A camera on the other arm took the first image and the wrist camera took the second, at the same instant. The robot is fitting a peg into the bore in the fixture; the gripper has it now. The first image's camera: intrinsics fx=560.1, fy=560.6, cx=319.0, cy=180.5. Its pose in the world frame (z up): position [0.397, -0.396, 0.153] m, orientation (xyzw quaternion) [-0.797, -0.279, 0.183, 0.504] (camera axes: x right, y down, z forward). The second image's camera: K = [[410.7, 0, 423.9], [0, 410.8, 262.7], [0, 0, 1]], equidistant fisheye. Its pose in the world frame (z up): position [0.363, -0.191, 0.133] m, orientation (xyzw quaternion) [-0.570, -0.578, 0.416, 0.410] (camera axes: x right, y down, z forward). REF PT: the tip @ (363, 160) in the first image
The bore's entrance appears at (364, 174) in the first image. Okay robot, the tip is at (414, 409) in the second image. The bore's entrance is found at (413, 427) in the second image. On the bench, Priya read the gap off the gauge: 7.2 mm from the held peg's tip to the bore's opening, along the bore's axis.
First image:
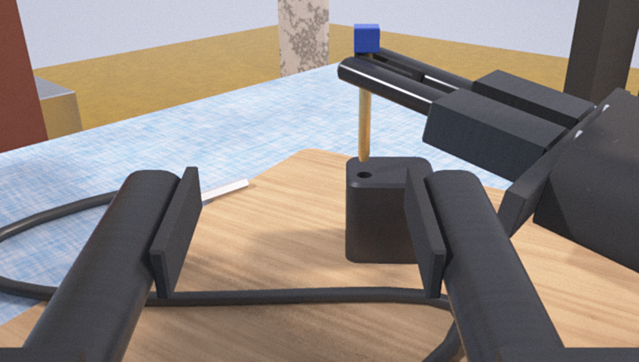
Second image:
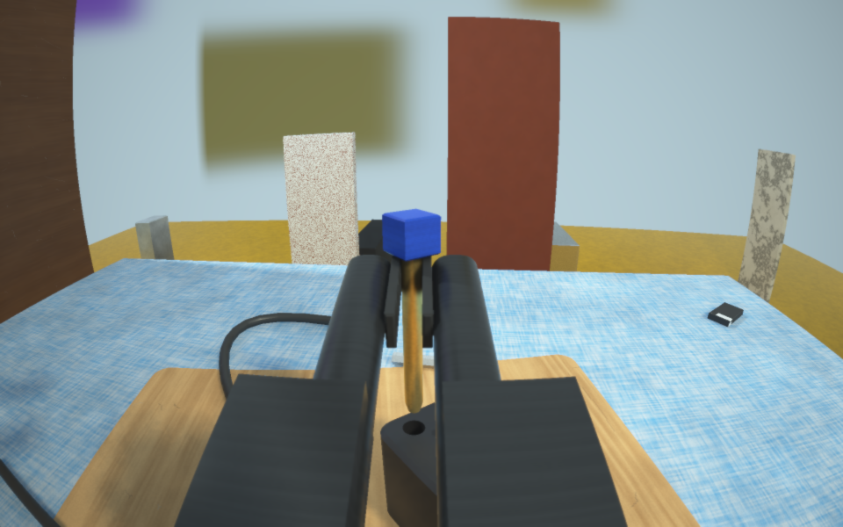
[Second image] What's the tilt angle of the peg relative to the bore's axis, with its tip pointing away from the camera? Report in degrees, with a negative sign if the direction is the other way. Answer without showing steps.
0
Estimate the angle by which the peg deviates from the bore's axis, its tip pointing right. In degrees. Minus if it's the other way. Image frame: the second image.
0
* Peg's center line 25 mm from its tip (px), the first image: (364, 109)
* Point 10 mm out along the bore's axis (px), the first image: (364, 155)
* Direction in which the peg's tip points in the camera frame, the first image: [0.01, 0.90, 0.43]
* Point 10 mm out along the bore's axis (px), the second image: (413, 403)
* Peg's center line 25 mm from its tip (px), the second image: (412, 341)
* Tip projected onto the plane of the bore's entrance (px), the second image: (414, 426)
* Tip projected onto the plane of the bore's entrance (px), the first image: (363, 174)
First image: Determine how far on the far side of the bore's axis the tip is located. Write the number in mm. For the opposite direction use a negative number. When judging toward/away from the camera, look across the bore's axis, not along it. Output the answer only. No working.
0.5
